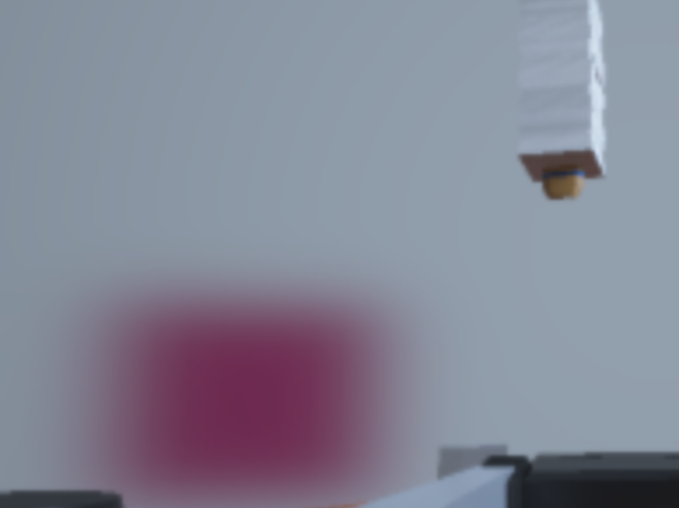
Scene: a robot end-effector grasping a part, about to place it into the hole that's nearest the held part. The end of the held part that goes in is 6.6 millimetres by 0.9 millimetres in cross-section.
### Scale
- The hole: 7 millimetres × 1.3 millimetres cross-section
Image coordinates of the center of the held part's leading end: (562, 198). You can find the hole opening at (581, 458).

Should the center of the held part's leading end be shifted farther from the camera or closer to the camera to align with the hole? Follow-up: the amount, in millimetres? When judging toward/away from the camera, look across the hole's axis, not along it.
Hard to tell from this view: probably between 7.0 mm closer and 4.0 mm farther. I'd look again from closer, or from another side.
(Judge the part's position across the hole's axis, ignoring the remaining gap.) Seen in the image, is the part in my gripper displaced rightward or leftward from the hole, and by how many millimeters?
Leftward, 2.3 mm
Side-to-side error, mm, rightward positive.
-2.3 mm
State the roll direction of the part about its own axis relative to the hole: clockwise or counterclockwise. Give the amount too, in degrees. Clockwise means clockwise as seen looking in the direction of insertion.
Can't tell exactly from this view: somewhere between 30° clockwise and 9° counterclockwise. A closer look or another angle would help.
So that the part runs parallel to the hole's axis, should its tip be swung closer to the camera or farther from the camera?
farther
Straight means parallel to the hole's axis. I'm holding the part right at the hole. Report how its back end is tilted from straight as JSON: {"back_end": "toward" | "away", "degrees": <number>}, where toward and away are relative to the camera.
{"back_end": "away", "degrees": 21}
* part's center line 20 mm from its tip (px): (562, 83)
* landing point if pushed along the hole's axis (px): (567, 461)
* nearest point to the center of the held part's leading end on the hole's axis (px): (577, 198)
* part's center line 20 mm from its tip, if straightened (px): (560, 69)
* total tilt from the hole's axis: 21°
